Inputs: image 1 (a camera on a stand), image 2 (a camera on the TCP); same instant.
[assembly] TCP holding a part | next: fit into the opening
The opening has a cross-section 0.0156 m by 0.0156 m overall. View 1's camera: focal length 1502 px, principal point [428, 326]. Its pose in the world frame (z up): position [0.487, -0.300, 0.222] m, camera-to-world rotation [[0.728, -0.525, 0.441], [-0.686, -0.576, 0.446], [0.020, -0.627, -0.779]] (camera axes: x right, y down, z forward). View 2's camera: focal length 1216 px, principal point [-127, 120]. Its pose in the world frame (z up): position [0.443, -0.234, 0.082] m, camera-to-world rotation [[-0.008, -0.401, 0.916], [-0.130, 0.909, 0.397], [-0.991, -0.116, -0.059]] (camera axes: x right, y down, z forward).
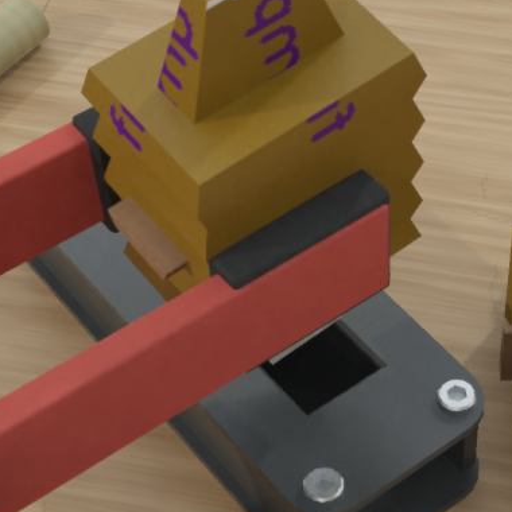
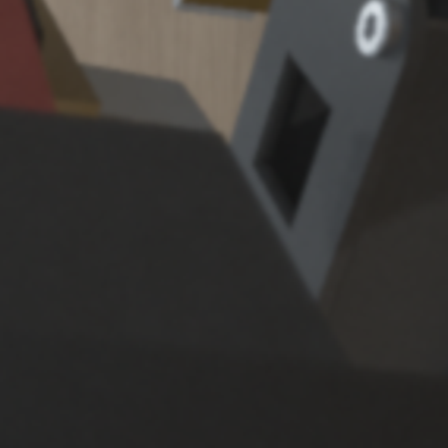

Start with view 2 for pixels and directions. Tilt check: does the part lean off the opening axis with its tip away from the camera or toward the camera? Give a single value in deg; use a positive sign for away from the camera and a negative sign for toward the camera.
6
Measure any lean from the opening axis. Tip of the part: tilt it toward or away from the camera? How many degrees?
Toward, 6°
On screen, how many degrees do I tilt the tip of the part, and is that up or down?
3°, up
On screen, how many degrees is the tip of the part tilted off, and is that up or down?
3°, down
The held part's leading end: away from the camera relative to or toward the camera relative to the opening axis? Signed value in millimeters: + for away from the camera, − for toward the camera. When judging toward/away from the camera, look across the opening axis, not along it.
-3.7
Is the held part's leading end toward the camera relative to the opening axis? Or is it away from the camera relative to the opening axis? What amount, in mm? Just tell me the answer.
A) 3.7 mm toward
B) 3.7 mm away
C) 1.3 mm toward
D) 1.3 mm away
A
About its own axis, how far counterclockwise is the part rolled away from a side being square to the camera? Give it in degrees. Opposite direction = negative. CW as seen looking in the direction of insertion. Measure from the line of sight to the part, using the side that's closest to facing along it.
-25
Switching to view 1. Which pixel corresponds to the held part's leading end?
[281, 313]
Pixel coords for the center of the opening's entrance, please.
[316, 359]
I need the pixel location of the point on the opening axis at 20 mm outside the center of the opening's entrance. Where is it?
[311, 282]
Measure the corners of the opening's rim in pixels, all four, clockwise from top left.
[251, 354], [324, 309], [381, 365], [306, 412]
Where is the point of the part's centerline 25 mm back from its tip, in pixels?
[270, 222]
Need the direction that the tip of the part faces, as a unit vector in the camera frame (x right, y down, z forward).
[-0.02, 0.53, 0.85]
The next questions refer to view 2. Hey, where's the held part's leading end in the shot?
[183, 156]
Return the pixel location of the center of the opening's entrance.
[289, 138]
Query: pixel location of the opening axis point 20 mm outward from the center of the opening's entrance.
[133, 120]
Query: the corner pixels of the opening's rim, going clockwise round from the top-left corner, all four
[287, 57], [328, 111], [290, 223], [254, 162]
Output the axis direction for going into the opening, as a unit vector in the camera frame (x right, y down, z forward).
[0.99, 0.12, 0.06]
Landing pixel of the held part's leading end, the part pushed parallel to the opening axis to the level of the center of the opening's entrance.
[297, 169]
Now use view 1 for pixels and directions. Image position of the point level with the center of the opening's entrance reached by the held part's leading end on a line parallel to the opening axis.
[286, 368]
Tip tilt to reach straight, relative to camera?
7° toward the camera.
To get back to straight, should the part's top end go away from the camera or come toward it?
Away
